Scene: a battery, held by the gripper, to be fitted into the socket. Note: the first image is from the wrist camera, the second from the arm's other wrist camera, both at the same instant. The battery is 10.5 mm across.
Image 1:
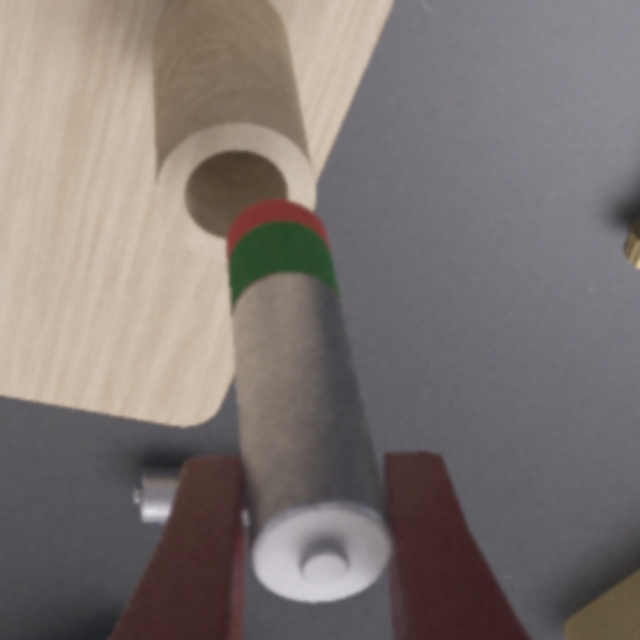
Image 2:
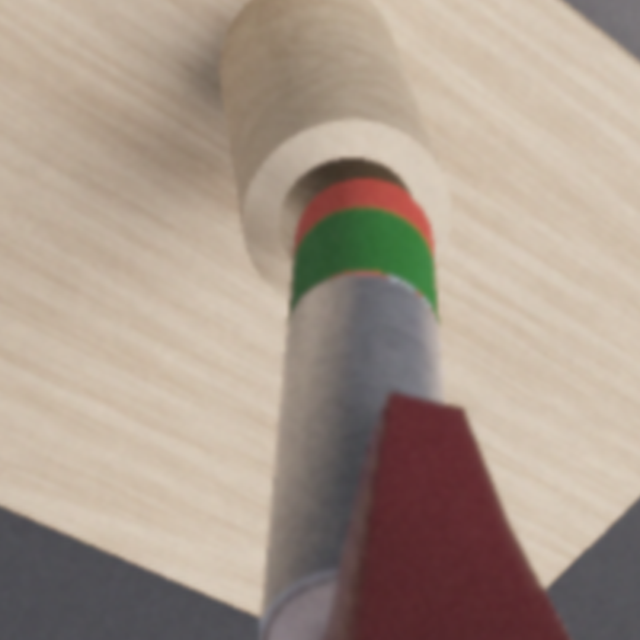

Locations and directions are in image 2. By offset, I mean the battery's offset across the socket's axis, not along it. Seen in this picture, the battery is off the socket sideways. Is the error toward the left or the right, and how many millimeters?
Toward the right, 0.9 mm
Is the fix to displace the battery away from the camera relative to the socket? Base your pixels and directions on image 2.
Yes
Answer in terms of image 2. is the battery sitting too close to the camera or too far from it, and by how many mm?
too close to the camera, 3.5 mm
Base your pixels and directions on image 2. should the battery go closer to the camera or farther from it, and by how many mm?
farther from the camera, 3.5 mm
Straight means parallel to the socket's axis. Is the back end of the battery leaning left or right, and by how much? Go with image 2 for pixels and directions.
Left, 7°
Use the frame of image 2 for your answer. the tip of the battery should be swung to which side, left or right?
left
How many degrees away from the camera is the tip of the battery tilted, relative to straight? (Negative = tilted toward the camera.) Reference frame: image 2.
3°
